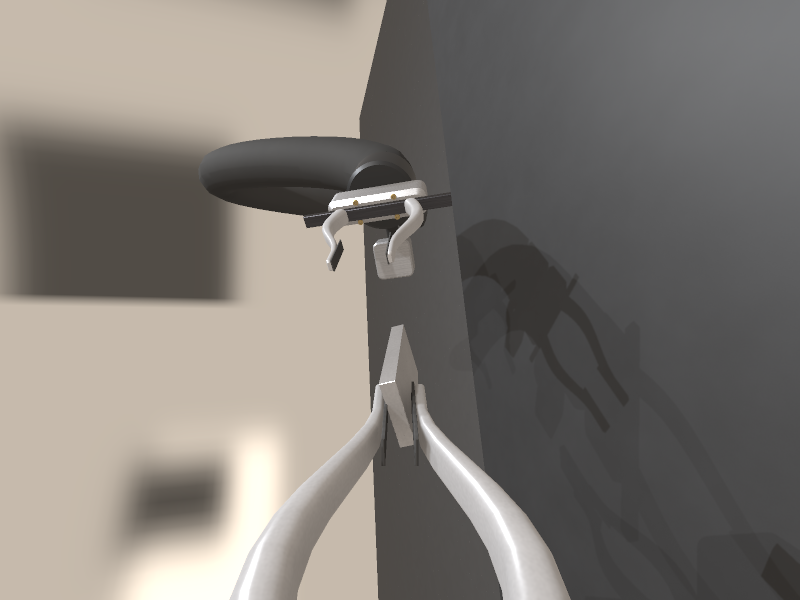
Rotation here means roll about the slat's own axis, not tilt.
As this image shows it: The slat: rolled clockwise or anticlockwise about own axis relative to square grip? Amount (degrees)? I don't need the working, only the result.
anticlockwise, 16.1°
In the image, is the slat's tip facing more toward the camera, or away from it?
away
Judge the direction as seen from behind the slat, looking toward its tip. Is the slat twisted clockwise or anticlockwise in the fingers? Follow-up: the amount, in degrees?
anticlockwise, 16.1°
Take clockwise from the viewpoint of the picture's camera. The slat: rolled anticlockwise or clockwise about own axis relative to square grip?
anticlockwise
